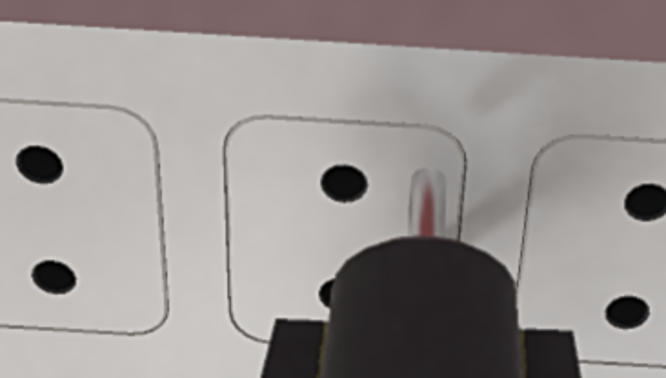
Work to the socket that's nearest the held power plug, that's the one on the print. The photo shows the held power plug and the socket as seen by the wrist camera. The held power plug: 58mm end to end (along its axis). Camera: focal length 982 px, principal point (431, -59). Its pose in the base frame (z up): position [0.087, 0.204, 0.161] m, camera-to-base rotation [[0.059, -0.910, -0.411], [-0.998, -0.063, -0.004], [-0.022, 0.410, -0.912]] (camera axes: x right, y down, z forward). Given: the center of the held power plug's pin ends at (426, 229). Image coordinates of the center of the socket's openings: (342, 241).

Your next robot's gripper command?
Swing the held power plug's rear end 9° to the near side, pivoting on its tip. Shift the held power plug 10.8 mm left and 6.9 mm to the far side. Then push it straight in.
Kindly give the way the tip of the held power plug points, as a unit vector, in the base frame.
[0.16, 0.01, -0.99]
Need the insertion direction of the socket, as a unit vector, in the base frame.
[0.00, 0.00, -1.00]
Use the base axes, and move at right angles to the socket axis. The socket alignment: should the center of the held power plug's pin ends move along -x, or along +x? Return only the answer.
-x
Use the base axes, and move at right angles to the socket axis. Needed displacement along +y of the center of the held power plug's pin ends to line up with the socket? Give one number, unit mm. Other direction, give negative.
11.0
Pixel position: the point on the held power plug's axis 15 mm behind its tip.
(423, 333)
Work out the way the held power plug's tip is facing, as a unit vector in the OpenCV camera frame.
[0.02, -0.55, 0.84]
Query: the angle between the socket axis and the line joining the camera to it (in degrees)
42°
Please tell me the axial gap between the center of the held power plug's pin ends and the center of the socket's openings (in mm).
4.3 mm
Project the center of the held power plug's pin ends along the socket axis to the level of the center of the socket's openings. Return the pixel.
(427, 207)
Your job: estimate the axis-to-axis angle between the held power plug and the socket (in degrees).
9°
